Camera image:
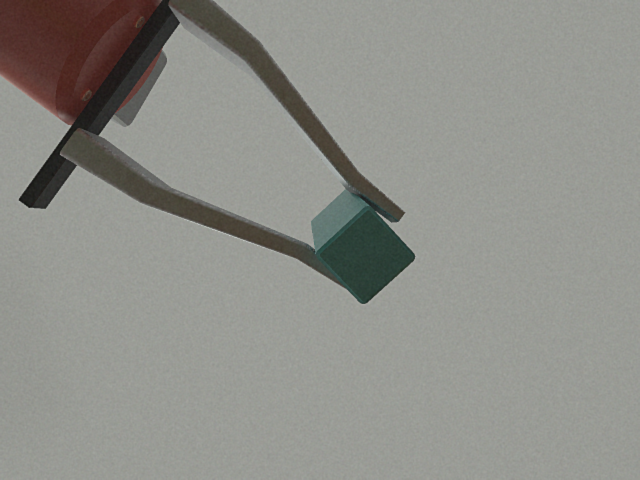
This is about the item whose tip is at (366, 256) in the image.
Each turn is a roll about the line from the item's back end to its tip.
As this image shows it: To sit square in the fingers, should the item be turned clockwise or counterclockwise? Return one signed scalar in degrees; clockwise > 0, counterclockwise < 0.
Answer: -10

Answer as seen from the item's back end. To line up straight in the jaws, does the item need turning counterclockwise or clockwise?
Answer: clockwise
